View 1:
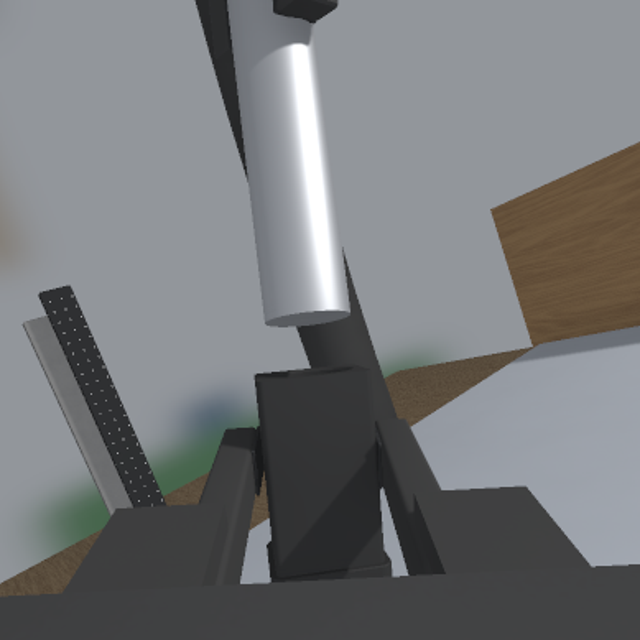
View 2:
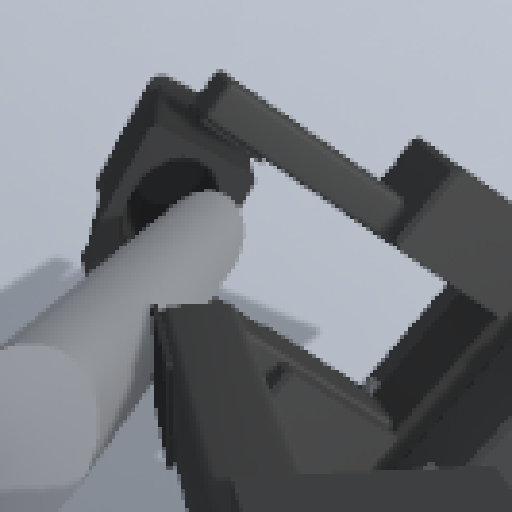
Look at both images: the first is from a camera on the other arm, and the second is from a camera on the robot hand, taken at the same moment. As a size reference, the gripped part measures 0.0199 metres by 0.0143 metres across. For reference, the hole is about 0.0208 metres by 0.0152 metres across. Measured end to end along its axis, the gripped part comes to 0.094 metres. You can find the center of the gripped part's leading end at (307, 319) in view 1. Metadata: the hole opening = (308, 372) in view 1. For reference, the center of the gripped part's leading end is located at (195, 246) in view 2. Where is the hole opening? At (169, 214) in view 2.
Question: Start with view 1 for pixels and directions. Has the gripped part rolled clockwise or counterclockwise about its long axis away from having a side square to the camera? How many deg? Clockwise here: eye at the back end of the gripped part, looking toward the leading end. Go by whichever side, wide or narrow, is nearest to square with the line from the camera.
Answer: Counterclockwise, 6 degrees
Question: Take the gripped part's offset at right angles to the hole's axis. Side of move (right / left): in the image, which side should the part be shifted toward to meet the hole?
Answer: Left
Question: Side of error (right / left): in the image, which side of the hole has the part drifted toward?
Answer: Right
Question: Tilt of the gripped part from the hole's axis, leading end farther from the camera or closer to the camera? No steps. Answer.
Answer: Closer
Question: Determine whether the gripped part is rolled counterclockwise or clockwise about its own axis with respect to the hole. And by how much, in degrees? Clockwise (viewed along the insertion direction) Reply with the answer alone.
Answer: Clockwise, 2 degrees
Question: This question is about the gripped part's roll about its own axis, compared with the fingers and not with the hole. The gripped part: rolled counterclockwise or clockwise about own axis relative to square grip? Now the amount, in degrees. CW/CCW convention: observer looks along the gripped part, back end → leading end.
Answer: Clockwise, 33 degrees
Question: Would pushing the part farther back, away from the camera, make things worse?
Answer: No
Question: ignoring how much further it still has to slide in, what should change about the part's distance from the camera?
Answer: make it farther
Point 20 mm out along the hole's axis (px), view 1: (301, 288)
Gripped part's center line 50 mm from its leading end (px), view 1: (282, 112)
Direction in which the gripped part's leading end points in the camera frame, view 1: [0.12, 0.99, -0.07]
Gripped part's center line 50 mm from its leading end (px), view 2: (125, 320)
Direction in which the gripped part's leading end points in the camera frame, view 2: [0.31, -0.17, 0.93]
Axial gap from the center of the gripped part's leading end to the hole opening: 12.7 mm
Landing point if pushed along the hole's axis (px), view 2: (194, 225)
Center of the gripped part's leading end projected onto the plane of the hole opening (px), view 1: (312, 373)
